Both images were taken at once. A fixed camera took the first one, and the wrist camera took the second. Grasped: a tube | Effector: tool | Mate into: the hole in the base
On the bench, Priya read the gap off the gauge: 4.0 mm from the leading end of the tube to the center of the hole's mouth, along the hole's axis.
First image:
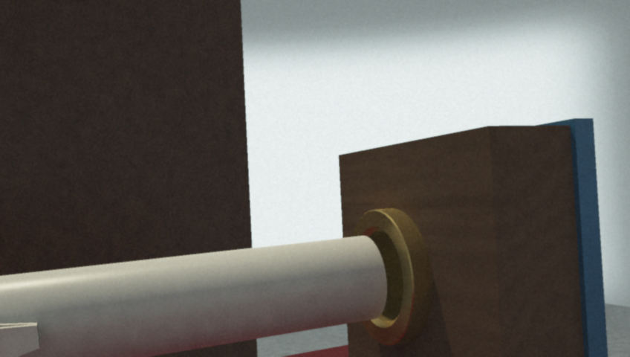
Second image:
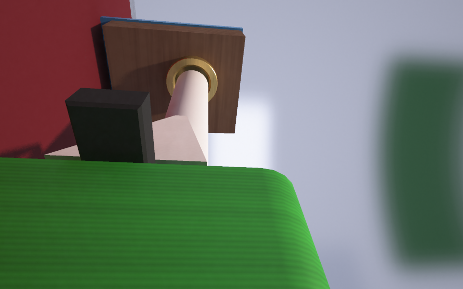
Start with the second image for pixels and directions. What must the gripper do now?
It's lined up and straight, so guide it straight in.
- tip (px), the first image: [367, 277]
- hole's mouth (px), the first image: [377, 276]
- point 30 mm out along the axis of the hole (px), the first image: [291, 285]
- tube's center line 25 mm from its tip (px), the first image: [295, 287]
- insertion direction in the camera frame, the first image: [0.92, -0.04, 0.39]
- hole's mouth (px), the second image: [192, 83]
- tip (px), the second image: [192, 86]
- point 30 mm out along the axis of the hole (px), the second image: [191, 97]
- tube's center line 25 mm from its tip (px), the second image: [190, 96]
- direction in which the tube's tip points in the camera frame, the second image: [-0.08, -0.52, 0.85]
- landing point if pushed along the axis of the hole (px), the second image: [192, 84]
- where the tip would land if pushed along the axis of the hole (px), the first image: [378, 275]
